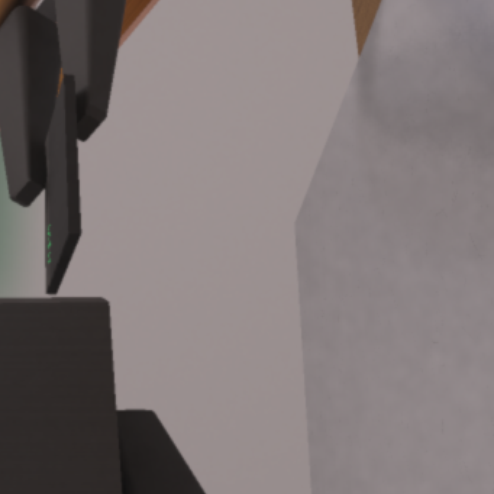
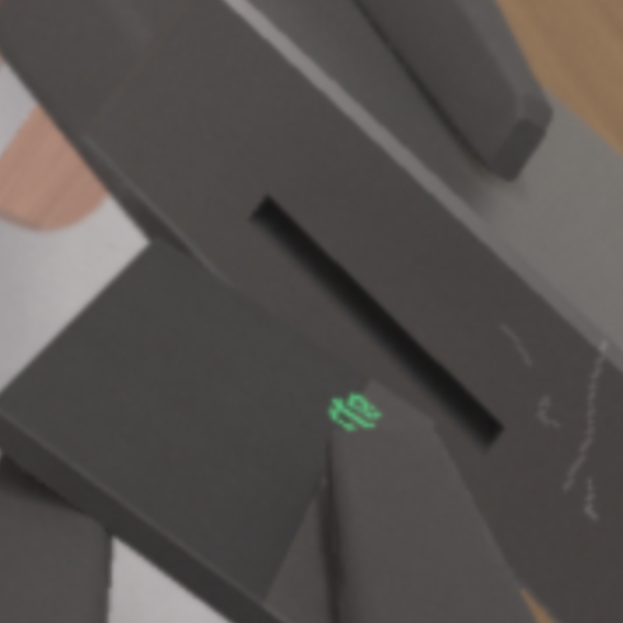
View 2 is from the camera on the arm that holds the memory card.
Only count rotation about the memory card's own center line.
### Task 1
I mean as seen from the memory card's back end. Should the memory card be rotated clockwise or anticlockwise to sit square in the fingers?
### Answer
Anticlockwise
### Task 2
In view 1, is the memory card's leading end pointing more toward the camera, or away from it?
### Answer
Toward
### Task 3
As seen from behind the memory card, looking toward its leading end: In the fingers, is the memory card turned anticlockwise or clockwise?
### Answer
Clockwise
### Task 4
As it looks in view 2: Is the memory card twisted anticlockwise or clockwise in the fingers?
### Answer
Clockwise
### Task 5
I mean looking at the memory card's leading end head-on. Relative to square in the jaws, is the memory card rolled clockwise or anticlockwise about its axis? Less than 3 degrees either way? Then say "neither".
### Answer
Anticlockwise
